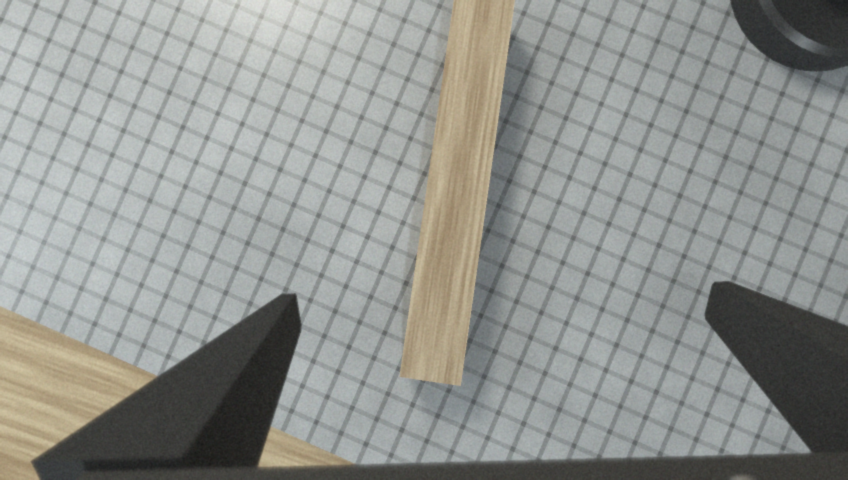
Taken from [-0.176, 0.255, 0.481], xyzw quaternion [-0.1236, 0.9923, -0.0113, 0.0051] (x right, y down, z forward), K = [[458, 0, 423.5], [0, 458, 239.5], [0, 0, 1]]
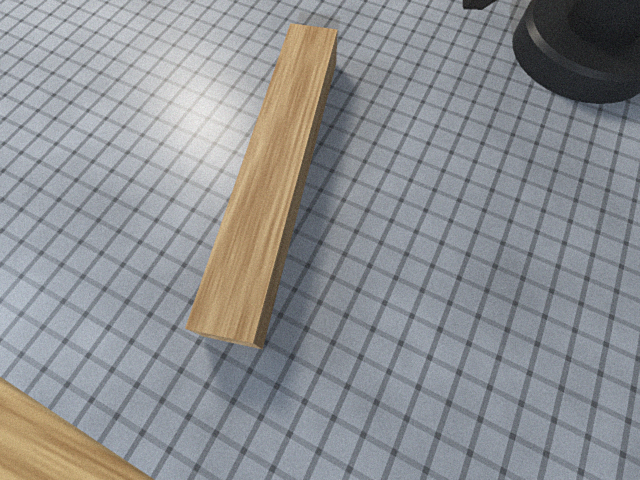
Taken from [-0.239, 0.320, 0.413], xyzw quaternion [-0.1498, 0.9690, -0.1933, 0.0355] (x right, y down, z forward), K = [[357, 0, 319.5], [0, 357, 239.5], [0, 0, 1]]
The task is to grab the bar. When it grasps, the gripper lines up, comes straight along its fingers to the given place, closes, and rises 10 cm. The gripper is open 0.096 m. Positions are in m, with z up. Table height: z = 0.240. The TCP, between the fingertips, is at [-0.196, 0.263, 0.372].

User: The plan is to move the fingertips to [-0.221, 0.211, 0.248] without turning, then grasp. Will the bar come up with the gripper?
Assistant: No

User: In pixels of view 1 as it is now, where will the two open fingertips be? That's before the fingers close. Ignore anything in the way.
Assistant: [440, 189] and [629, 184]

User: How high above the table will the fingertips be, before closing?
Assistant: 0.008 m

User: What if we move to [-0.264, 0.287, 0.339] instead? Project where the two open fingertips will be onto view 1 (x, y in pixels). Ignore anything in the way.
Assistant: [525, 426] and [841, 418]

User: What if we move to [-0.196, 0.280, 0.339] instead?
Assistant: [315, 348] and [629, 339]

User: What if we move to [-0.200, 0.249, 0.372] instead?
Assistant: [328, 253] and [736, 241]

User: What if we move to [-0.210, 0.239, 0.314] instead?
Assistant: [396, 234] and [661, 227]
